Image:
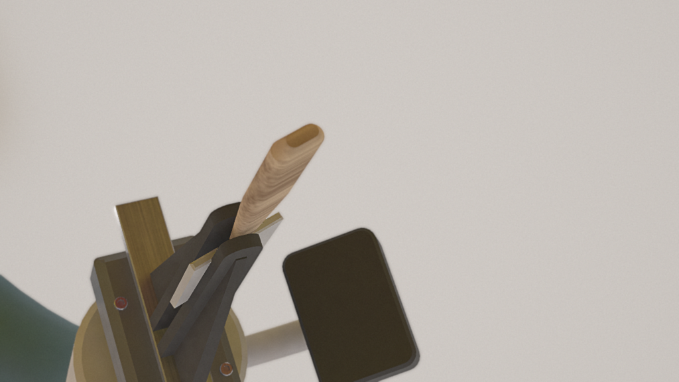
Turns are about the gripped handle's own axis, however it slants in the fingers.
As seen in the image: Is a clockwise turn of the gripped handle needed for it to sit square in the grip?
Yes

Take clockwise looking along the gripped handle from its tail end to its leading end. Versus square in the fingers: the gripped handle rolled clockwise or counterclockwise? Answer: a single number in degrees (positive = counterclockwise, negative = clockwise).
-16.6
